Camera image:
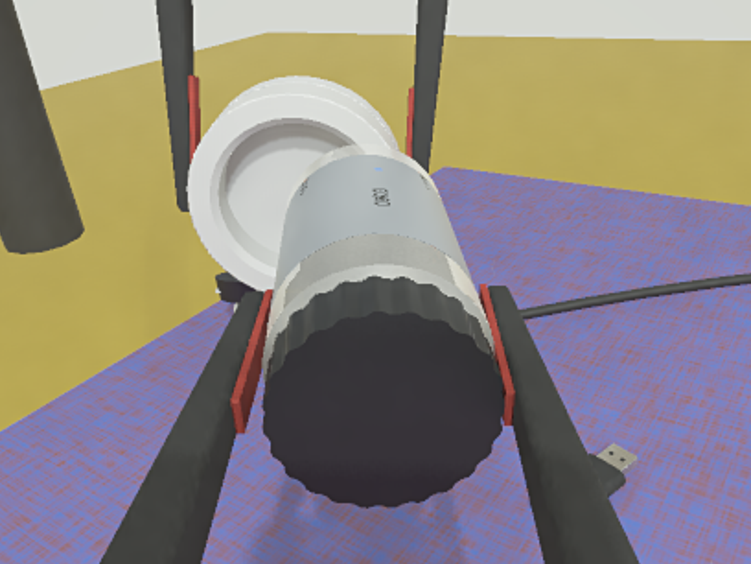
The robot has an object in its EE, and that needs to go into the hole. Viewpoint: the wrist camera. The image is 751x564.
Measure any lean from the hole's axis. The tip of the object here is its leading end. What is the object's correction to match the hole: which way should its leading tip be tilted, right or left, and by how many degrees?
Right, 3 degrees

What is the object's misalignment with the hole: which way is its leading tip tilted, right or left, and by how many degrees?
Left, 3 degrees

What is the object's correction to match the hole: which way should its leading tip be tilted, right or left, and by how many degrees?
Right, 3 degrees

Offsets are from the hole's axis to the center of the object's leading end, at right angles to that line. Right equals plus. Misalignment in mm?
18.7 mm

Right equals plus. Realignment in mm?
-18.7 mm

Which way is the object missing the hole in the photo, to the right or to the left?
It's missing it to the right.

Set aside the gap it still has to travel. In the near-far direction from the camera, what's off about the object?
It's too near the camera.
